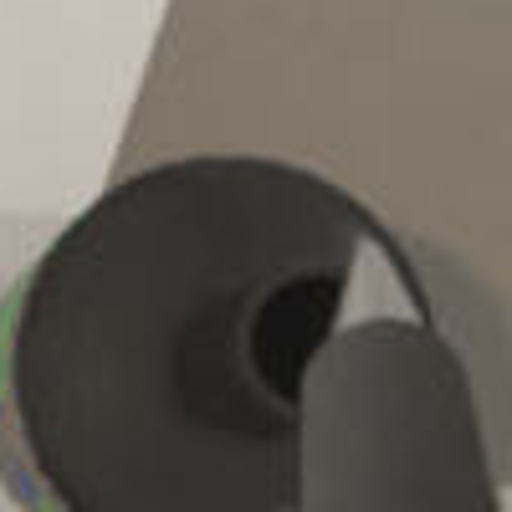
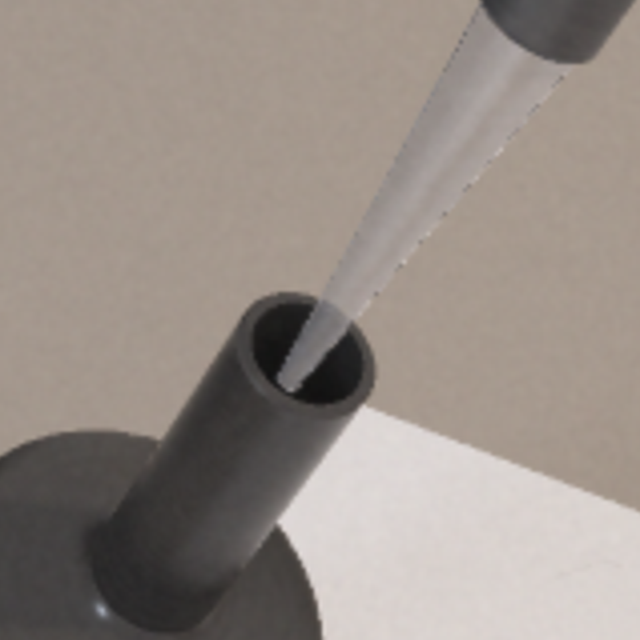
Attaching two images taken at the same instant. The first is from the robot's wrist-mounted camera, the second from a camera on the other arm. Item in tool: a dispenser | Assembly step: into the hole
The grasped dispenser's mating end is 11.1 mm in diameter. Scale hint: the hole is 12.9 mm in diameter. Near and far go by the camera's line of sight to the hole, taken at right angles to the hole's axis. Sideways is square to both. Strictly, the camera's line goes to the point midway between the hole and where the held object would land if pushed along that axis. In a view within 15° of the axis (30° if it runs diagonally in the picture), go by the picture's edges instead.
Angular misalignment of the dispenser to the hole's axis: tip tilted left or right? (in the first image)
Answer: right
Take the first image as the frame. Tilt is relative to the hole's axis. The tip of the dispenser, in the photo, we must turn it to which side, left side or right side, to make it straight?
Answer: left
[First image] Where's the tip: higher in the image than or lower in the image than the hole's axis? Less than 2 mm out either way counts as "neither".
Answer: higher
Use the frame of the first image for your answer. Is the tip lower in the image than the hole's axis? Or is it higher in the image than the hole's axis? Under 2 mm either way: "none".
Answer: higher
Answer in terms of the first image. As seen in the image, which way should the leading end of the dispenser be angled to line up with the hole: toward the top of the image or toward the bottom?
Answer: bottom
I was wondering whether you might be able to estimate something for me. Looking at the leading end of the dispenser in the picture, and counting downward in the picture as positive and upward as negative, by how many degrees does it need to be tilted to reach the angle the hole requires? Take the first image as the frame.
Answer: +18°
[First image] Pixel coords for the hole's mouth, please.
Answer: [316, 341]
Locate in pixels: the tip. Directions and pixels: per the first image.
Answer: [368, 252]
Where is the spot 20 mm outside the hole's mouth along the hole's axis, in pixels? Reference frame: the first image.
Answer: [353, 330]
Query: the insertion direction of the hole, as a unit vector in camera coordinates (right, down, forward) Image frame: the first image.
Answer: [-0.24, 0.10, 0.97]
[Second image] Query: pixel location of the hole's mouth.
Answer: [307, 353]
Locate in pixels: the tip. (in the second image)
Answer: [285, 383]
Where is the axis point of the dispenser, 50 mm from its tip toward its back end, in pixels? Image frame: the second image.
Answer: [535, 21]
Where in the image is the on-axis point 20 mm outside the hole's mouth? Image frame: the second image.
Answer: [377, 252]
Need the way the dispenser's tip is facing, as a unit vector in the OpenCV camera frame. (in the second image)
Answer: [-0.44, 0.77, 0.46]
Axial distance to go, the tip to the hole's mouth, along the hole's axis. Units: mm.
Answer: 5.2 mm
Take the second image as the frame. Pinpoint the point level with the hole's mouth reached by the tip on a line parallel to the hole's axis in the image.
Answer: [268, 409]
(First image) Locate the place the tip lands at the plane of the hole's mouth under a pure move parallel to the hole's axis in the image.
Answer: [358, 256]
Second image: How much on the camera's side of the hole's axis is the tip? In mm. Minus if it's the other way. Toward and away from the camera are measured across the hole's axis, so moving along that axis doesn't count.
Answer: 9.3
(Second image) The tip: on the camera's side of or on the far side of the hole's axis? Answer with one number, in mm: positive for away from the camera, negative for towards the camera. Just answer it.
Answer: -9.3
